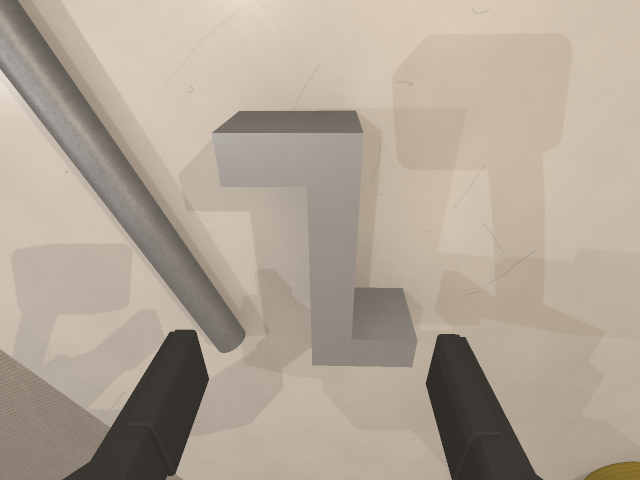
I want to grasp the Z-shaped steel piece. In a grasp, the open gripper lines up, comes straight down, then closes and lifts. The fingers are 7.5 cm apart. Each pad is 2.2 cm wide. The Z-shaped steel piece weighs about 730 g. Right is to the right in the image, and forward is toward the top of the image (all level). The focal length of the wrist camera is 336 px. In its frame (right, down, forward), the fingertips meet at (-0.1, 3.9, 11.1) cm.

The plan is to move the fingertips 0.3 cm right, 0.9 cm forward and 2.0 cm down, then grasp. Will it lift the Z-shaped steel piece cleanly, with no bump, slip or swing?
No

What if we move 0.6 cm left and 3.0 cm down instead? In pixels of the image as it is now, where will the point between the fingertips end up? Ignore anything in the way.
(303, 298)

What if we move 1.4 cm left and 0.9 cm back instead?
(276, 374)

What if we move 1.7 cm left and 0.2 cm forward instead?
(263, 352)

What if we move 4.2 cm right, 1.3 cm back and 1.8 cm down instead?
(424, 343)

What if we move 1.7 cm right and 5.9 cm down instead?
(356, 258)

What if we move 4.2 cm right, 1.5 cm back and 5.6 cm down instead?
(405, 287)
